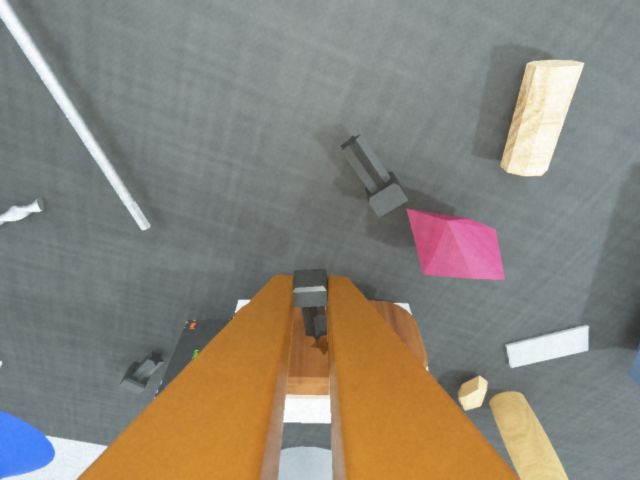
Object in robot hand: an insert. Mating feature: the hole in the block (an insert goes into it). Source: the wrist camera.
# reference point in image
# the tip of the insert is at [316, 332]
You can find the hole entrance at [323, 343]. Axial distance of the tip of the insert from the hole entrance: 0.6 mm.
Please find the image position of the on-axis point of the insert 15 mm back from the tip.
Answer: [312, 302]
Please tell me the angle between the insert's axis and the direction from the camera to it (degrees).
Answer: 41
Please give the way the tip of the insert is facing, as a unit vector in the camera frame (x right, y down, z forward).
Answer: [0.10, 0.82, 0.56]
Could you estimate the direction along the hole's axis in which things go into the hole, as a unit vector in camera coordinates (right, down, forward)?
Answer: [-0.02, 0.82, 0.57]
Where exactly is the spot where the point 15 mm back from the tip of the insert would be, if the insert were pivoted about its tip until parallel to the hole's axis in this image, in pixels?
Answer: [317, 302]
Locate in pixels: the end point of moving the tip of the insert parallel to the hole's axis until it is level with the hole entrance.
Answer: [316, 333]
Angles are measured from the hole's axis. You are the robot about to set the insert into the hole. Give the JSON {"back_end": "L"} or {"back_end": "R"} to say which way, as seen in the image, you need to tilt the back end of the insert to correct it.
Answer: {"back_end": "R"}
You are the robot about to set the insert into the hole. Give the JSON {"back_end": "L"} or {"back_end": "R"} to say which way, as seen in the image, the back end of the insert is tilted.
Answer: {"back_end": "L"}
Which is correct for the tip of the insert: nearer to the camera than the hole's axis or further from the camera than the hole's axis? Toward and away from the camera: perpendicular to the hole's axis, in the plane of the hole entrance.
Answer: further
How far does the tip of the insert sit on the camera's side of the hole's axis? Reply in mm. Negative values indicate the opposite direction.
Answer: -4
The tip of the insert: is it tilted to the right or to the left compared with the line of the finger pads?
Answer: right
